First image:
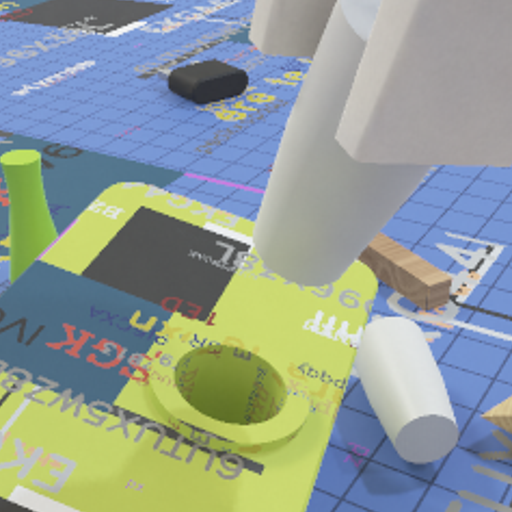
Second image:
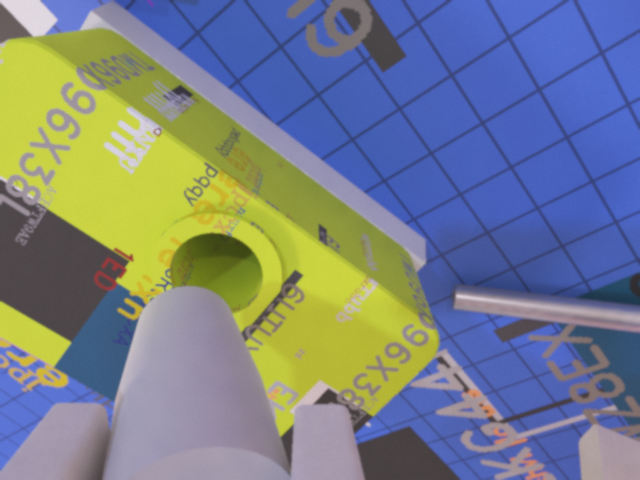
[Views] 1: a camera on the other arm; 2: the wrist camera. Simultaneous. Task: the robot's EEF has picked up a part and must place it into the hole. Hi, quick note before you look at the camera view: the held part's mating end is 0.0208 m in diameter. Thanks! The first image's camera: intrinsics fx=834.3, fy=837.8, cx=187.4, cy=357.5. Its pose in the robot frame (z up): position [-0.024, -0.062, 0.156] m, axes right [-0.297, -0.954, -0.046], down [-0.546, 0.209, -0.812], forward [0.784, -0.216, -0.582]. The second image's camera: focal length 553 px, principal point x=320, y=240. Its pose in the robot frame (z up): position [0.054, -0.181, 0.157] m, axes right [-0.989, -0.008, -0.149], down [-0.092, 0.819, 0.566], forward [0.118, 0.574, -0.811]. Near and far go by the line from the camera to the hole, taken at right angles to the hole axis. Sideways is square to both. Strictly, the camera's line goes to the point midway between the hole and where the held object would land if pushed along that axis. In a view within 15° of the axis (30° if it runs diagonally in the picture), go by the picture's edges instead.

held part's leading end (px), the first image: x=300, y=247
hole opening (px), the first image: x=230, y=382
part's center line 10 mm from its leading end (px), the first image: x=324, y=203
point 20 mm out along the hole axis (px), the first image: x=257, y=296
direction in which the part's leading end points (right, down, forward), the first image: [-0.26, 0.56, 0.79]
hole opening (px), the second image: x=216, y=275
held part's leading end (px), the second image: x=186, y=327
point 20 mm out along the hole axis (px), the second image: x=199, y=322
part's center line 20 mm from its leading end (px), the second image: x=192, y=401
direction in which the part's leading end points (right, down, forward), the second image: [-0.25, -0.38, 0.89]
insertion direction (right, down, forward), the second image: [0.00, -0.40, 0.92]
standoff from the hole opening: 30 mm
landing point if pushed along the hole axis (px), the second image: x=215, y=255
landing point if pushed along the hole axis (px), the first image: x=256, y=381
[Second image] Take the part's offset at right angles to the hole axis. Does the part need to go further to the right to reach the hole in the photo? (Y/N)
Y
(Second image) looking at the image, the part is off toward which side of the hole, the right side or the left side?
the left side
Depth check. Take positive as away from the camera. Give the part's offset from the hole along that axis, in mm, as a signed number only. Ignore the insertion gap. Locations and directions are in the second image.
-5
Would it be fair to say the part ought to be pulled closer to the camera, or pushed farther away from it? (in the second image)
pushed
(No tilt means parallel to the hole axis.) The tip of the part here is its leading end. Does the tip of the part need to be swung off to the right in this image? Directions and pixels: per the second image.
Yes.
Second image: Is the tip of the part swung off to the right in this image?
No.
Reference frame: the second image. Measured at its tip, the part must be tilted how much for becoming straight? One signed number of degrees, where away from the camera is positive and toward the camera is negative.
-6°
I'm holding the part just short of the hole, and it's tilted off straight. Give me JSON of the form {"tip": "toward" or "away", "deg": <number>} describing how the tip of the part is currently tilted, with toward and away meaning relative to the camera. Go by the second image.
{"tip": "away", "deg": 6}
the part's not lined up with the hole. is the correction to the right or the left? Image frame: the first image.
to the left
